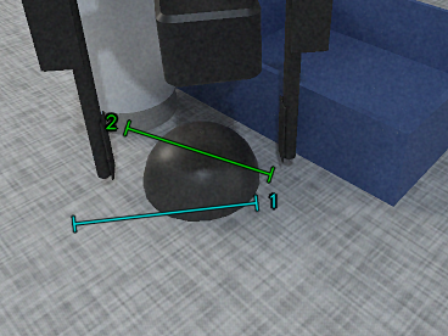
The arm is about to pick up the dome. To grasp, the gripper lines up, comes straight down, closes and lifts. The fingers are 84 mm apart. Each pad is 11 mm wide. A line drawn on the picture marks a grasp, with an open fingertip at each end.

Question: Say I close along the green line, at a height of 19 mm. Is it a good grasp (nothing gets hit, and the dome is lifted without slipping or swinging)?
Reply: No.
